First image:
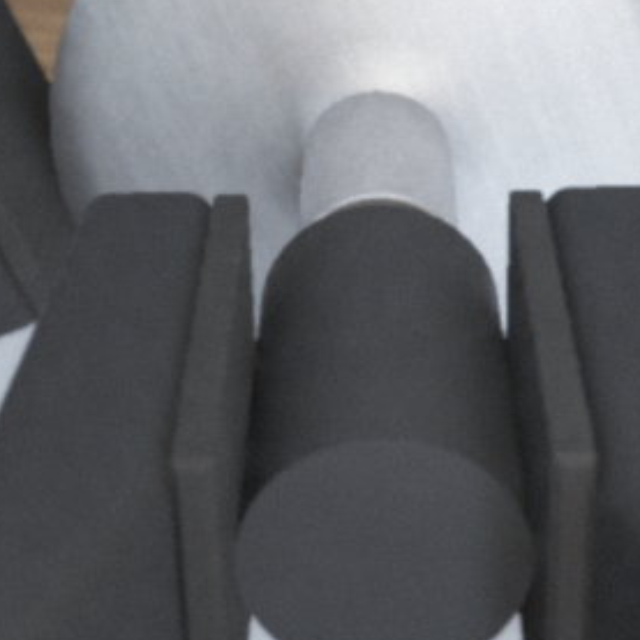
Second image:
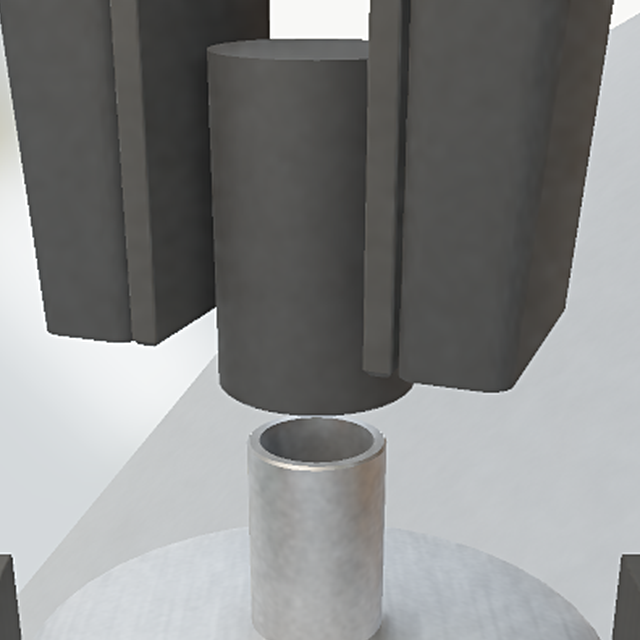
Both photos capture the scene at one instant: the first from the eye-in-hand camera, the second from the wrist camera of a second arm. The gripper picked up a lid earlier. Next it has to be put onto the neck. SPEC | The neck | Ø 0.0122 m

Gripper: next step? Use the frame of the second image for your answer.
It's lined up and straight, so guide it straight on.
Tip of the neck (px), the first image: (379, 268)
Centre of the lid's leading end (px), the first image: (379, 307)
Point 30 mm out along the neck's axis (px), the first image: (383, 537)
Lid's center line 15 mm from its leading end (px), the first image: (381, 436)
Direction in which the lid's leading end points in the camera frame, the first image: [0.00, -0.40, 0.92]
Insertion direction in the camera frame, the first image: [0.00, -0.40, 0.92]
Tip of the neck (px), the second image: (316, 438)
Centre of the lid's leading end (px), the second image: (316, 380)
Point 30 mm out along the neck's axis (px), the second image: (316, 79)
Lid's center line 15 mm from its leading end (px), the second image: (316, 204)
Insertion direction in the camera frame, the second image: [0.00, 0.91, 0.42]
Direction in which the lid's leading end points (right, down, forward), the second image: [0.00, 0.91, 0.42]
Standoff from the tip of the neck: 5.4 mm
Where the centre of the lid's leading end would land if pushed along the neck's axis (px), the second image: (316, 438)
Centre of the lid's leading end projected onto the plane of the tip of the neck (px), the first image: (379, 268)
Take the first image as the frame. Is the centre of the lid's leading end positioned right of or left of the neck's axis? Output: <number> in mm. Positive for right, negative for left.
0.0
